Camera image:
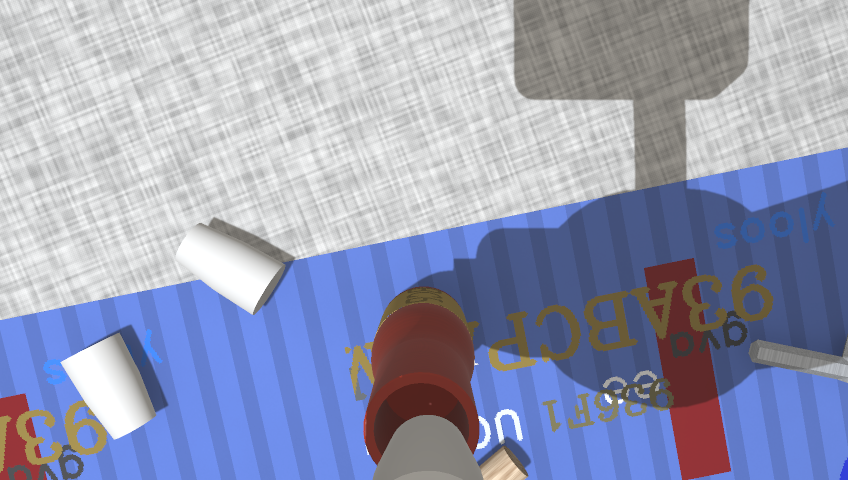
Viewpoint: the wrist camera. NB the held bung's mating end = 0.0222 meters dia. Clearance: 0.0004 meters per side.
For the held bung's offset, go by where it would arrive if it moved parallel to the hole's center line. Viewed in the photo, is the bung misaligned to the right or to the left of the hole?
Right
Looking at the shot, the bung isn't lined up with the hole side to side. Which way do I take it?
Left
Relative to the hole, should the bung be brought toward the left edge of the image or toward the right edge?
It should be brought toward the left edge.
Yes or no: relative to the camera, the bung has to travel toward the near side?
Yes
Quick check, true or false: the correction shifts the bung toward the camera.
True
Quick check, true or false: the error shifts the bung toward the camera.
False
